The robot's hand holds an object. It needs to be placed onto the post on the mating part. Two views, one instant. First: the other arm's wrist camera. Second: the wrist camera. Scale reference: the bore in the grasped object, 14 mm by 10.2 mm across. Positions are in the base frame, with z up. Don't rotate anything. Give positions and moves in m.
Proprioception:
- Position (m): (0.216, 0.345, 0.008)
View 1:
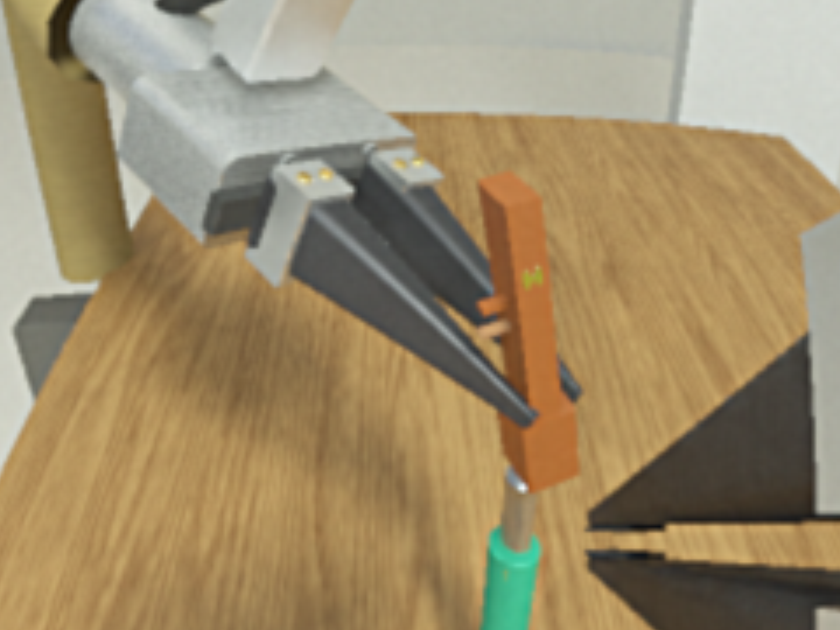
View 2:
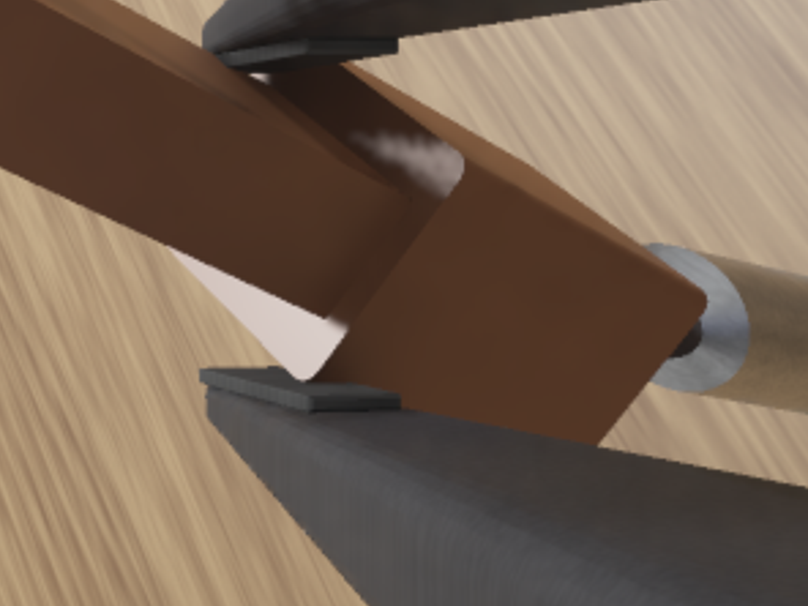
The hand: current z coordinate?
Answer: 0.008 m
